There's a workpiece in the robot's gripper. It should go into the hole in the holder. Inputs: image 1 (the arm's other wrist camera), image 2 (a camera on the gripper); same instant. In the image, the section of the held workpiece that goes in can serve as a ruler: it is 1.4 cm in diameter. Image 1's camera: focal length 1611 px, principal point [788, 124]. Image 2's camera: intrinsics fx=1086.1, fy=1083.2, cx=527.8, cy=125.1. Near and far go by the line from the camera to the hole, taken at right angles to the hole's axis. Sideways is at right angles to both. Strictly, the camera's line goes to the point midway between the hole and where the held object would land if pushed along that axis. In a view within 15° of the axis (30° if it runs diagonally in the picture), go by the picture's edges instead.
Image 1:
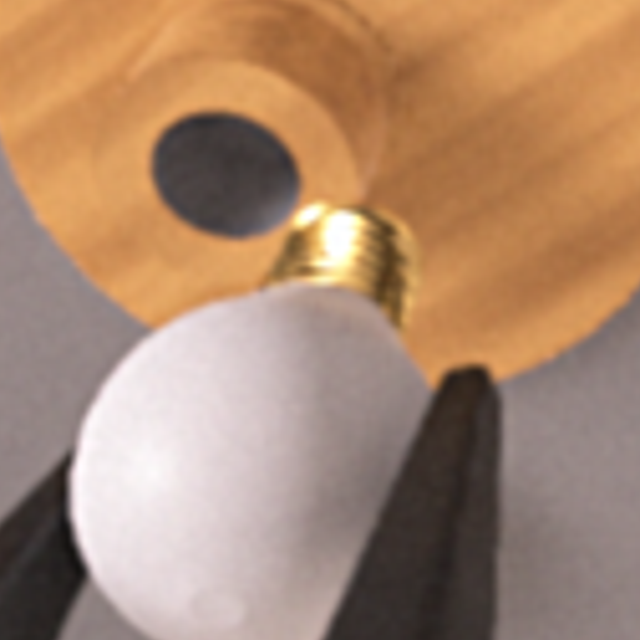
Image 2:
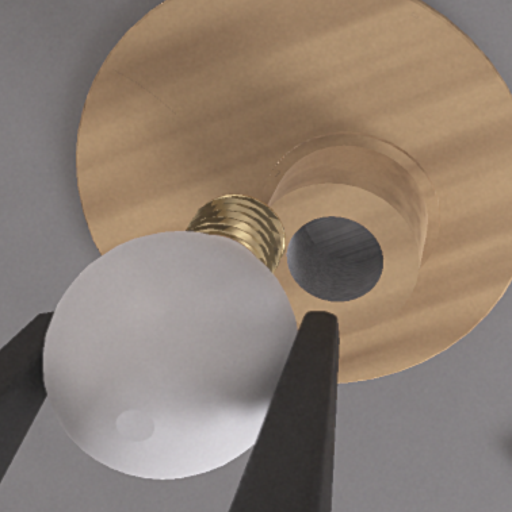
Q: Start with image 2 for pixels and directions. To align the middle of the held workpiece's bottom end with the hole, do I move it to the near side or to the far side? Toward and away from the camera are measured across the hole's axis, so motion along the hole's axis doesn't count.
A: far side
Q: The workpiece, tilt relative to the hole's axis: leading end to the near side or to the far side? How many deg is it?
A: 0 deg
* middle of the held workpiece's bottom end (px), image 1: [354, 258]
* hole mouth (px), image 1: [225, 176]
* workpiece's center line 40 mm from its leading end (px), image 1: [236, 555]
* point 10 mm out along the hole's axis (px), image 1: [195, 230]
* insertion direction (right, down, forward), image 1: [-0.02, -0.48, 0.88]
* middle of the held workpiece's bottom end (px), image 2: [239, 234]
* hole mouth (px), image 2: [335, 259]
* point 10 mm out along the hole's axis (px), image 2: [323, 292]
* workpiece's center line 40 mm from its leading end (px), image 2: [151, 396]
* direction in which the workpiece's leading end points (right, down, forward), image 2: [0.00, -0.36, 0.93]
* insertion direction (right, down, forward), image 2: [0.00, -0.36, 0.93]
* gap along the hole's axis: 7 mm
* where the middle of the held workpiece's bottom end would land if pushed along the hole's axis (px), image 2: [251, 212]
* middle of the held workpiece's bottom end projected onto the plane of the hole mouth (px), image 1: [370, 218]
